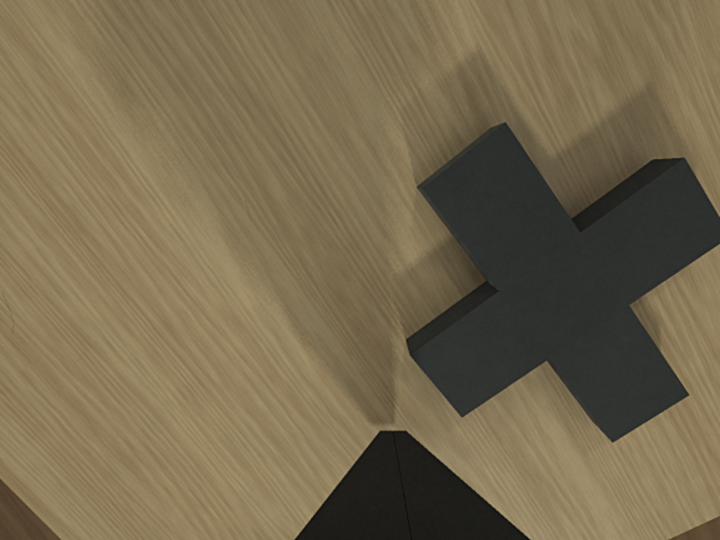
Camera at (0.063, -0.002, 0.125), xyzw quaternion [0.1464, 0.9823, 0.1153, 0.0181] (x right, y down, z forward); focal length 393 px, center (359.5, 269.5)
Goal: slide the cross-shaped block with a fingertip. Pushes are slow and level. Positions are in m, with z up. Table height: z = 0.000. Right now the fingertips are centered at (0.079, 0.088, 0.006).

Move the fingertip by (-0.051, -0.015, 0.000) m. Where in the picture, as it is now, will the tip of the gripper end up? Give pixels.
(529, 369)

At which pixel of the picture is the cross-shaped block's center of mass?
(554, 292)

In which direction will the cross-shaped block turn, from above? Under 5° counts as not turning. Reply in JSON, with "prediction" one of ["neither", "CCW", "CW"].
{"prediction": "CCW"}
